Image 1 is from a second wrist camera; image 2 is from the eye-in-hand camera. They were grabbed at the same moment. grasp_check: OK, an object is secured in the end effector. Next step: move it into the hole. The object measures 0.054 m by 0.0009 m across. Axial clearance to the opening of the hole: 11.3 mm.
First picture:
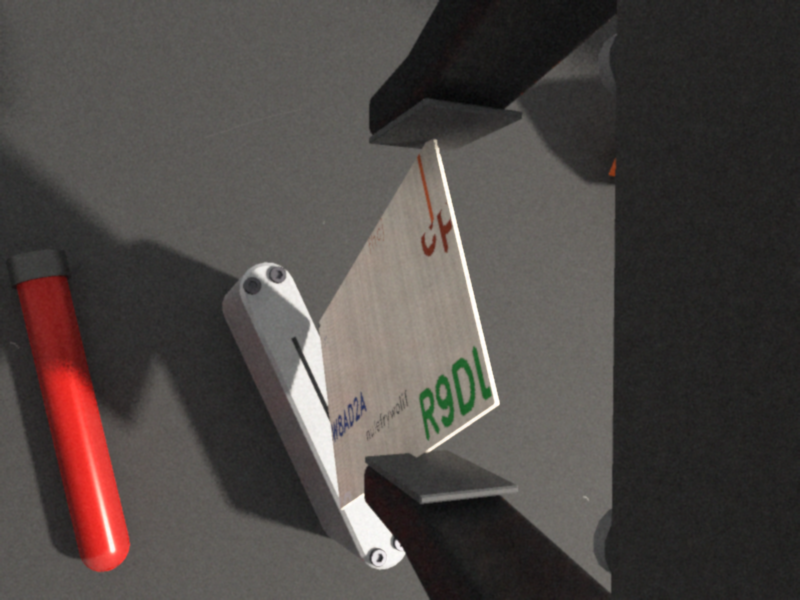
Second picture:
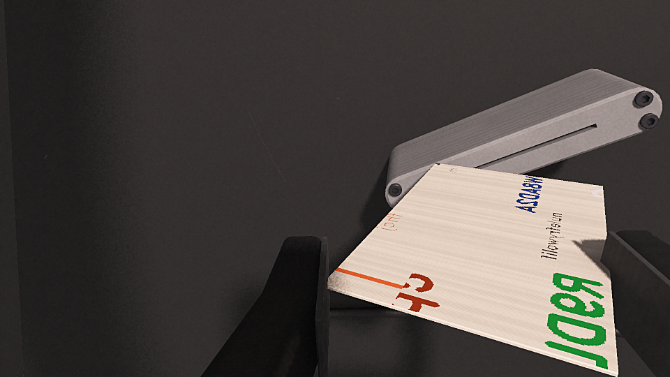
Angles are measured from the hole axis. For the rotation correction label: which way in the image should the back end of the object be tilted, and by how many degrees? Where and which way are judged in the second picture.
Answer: Right, 19°
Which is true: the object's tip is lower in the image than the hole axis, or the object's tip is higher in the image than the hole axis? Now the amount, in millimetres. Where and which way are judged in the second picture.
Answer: lower, 3.7 mm
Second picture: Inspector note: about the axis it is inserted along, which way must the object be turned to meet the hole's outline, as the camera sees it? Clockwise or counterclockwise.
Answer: counterclockwise
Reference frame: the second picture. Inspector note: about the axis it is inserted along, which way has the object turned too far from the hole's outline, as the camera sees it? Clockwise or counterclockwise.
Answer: clockwise
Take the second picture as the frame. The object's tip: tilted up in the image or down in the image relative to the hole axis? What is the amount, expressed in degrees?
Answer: 0 deg
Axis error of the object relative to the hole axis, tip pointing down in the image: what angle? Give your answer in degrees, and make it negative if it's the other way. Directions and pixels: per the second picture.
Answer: 0
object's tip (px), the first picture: [329, 410]
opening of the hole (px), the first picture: [331, 420]
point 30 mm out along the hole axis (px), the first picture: [364, 424]
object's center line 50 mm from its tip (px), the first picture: [390, 338]
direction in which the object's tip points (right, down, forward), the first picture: [-0.35, 0.46, 0.81]
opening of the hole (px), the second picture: [516, 154]
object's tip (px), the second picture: [512, 174]
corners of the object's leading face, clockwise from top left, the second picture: [439, 163], [597, 185], [597, 187], [439, 165]
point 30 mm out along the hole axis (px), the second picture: [538, 186]
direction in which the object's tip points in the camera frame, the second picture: [0.47, -0.35, 0.81]
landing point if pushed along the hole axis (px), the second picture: [506, 163]
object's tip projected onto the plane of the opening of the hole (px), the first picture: [319, 409]
